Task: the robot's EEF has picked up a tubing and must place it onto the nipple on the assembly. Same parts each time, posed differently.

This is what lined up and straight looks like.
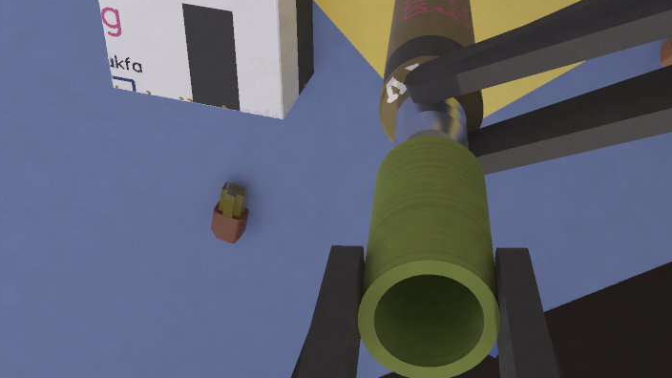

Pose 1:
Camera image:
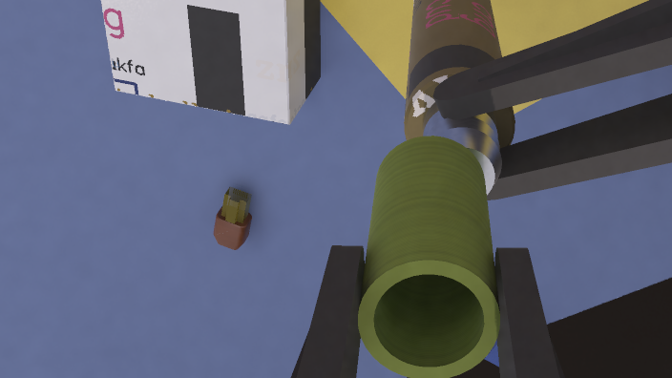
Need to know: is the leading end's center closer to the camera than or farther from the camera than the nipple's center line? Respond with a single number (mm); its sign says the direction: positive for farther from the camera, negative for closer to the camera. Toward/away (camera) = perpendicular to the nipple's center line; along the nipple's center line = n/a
1

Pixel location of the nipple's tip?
(462, 176)

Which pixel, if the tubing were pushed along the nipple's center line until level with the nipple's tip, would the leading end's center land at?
(430, 184)

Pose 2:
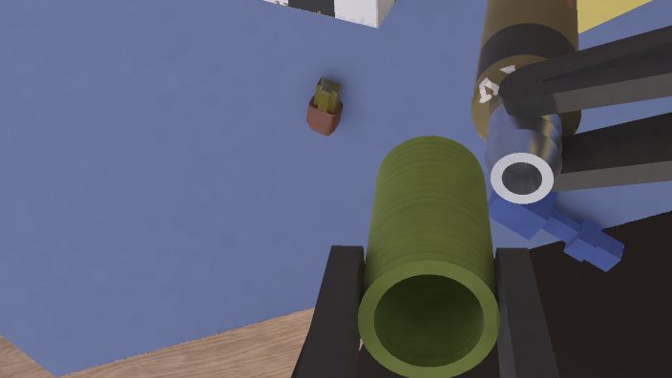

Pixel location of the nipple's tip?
(521, 178)

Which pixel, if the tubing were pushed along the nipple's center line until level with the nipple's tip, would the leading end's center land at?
(433, 167)

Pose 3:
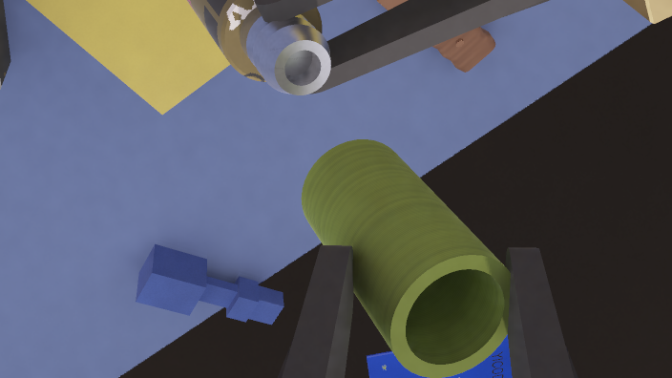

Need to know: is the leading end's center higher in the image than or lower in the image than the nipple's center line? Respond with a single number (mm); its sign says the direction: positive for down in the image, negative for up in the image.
12

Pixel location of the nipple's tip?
(303, 68)

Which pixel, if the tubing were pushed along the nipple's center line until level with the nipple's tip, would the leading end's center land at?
(308, 130)

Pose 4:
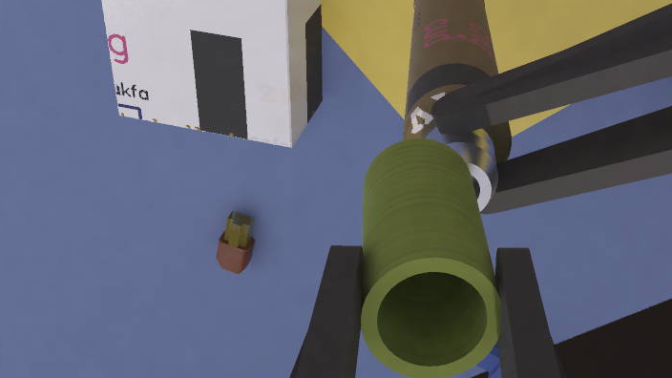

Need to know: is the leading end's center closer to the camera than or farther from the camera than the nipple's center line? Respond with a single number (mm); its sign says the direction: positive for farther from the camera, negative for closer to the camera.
-2

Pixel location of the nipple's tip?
(460, 190)

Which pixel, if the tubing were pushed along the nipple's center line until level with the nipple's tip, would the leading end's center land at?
(418, 180)
